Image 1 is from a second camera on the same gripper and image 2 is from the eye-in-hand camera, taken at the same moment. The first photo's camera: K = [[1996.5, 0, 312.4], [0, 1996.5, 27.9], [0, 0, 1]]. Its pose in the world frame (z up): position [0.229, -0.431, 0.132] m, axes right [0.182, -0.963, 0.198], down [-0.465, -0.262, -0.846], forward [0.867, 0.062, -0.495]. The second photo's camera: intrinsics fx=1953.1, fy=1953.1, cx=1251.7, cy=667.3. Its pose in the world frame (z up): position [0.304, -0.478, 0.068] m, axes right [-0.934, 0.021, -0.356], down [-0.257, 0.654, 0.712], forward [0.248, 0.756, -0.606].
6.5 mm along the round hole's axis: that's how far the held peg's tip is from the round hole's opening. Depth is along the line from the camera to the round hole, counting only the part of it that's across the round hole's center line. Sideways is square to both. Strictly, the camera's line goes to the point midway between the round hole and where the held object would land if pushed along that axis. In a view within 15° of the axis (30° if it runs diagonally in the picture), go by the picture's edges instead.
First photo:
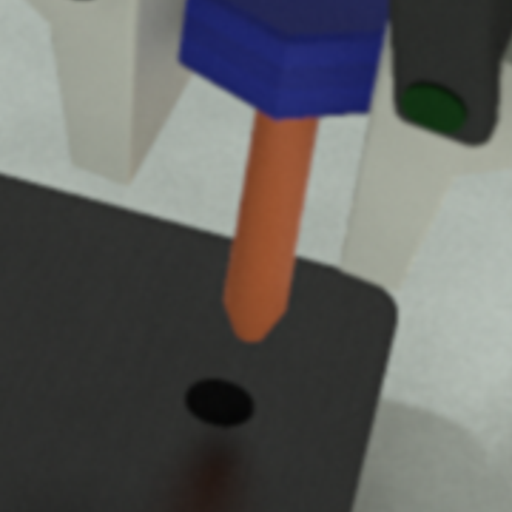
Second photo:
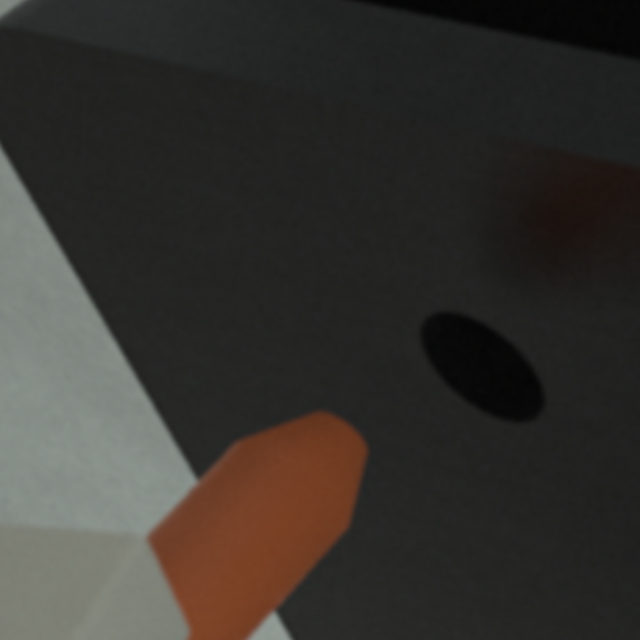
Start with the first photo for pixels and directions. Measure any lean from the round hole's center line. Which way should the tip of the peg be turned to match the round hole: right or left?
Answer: Left
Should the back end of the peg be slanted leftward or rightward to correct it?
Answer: It should be slanted rightward.
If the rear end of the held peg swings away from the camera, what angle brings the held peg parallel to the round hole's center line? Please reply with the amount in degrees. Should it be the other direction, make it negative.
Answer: 0
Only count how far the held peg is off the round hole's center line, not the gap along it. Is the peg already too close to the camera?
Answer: No
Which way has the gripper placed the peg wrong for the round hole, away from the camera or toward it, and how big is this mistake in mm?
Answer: Away from the camera, 2 mm.
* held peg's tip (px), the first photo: (249, 331)
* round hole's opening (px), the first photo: (219, 402)
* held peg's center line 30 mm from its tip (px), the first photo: (302, 29)
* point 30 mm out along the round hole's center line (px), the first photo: (286, 115)
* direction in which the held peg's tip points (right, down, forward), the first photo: [-0.15, 0.86, 0.49]
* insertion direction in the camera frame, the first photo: [-0.20, 0.85, 0.50]
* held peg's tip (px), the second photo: (339, 435)
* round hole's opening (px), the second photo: (482, 368)
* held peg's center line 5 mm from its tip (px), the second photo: (262, 517)
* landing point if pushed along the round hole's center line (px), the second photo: (433, 340)
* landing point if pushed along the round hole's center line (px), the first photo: (236, 389)
